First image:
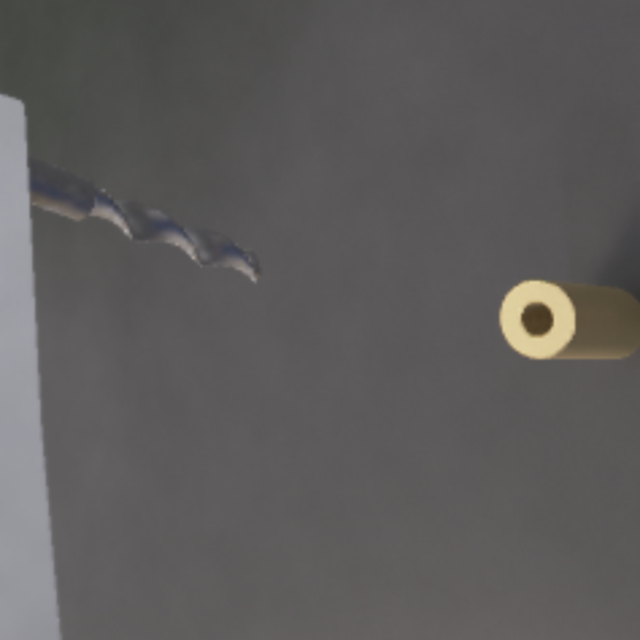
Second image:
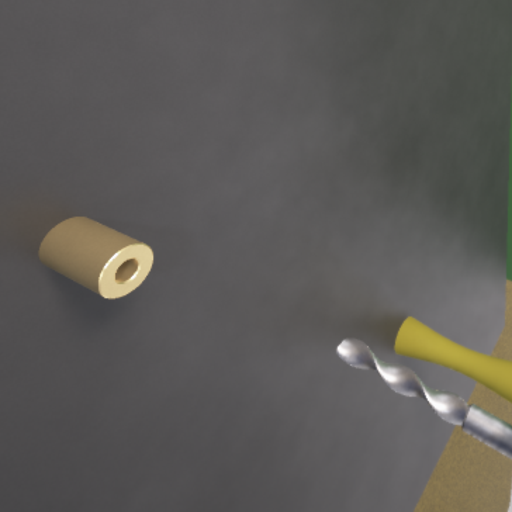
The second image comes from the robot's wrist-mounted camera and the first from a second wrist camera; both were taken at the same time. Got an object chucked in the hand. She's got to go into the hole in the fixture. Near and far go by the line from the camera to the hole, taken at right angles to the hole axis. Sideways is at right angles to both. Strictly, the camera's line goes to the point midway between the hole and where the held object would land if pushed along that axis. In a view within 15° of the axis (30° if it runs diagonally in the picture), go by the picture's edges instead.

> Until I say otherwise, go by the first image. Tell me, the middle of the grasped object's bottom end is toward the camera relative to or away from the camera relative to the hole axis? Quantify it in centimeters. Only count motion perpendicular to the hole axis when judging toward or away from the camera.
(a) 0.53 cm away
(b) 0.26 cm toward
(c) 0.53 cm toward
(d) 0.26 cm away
a

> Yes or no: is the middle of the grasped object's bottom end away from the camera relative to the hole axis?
Yes

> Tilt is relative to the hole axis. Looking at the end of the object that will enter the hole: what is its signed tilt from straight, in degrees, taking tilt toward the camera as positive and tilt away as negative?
-5.2°

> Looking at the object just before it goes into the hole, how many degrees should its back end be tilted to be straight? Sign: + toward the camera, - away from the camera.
-5.2°

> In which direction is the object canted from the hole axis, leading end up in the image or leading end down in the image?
Down

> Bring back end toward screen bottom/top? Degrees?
Toward screen bottom, 10.4°

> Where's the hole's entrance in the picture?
[535, 318]

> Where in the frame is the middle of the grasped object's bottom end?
[252, 265]

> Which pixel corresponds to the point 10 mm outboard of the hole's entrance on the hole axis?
[510, 317]

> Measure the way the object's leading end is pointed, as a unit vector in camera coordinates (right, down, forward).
[0.71, 0.29, 0.64]

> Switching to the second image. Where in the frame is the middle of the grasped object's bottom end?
[342, 345]

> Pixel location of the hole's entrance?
[127, 270]

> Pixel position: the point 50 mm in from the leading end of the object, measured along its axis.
[502, 436]

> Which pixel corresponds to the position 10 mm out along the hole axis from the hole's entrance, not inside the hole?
[147, 280]

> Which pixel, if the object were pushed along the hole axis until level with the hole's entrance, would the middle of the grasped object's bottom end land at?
[152, 257]

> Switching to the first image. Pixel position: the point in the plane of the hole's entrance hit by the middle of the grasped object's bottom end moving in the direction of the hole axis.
[513, 289]

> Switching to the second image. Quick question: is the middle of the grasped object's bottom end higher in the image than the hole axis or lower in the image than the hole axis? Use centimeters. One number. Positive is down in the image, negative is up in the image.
-0.62

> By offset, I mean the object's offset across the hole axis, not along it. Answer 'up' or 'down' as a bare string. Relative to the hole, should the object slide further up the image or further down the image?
down
